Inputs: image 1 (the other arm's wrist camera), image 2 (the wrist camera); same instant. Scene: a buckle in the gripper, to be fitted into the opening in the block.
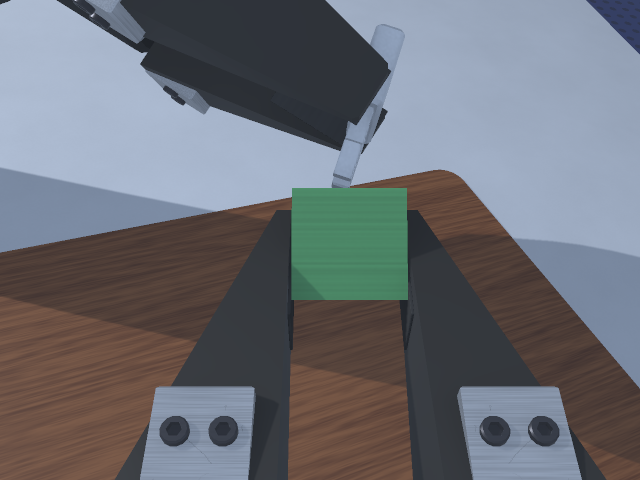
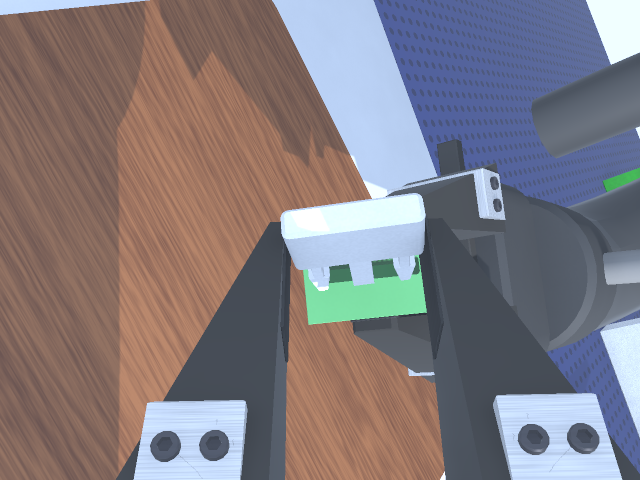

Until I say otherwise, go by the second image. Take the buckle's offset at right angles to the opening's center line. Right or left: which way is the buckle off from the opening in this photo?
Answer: It's off to the left.

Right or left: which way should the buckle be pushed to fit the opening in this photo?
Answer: It should be pushed to the right.

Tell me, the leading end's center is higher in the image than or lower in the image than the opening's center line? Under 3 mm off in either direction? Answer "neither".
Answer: neither

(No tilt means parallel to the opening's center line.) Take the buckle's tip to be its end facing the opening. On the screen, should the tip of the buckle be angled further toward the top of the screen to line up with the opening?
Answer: Yes

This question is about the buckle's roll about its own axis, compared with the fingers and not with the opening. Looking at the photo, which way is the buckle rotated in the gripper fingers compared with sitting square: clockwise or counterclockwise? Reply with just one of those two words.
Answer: counterclockwise

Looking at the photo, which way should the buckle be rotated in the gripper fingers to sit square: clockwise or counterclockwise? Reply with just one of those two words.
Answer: clockwise

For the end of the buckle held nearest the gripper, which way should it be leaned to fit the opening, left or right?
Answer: right

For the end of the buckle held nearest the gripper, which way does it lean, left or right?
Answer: left

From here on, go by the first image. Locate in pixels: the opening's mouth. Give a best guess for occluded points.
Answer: (348, 200)

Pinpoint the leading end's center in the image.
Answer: (339, 188)

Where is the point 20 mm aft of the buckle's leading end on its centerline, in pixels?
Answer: (363, 116)

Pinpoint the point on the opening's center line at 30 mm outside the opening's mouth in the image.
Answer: (348, 82)

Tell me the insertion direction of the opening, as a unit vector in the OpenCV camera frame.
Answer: [0.00, 1.00, -0.08]

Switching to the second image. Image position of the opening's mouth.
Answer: (367, 270)

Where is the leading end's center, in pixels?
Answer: (363, 277)

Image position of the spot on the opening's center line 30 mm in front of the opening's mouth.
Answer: (374, 259)

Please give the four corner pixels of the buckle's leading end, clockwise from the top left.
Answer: (317, 276), (408, 264), (410, 279), (318, 291)

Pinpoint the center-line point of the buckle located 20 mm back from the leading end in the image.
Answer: (357, 247)

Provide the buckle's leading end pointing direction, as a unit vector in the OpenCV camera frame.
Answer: [0.13, 0.43, 0.90]

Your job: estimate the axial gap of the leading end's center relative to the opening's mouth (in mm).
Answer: 3

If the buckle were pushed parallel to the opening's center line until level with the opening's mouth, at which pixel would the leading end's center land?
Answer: (362, 278)

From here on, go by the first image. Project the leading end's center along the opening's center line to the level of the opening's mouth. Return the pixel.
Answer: (339, 201)

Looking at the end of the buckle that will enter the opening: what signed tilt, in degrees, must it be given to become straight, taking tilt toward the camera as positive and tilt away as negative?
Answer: -6°
